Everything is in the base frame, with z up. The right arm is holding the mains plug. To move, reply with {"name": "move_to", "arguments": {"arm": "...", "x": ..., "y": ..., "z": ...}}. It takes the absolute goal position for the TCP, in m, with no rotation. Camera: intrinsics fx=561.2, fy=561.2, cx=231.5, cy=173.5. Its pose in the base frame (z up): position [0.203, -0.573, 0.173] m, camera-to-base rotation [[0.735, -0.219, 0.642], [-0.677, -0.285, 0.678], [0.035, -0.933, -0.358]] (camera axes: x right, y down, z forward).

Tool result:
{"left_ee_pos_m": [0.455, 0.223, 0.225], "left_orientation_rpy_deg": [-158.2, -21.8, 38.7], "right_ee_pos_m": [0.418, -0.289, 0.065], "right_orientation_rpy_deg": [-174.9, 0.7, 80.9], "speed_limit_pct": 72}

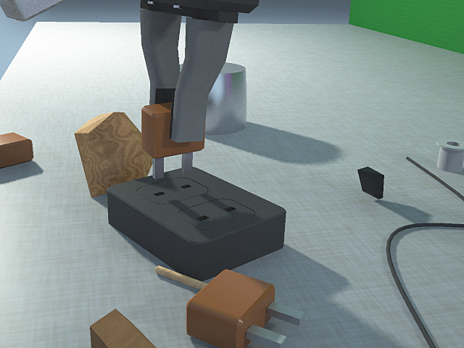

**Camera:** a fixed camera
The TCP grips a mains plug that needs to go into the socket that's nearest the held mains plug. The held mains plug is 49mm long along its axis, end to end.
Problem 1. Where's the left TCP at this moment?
[0.455, 0.223, 0.225]
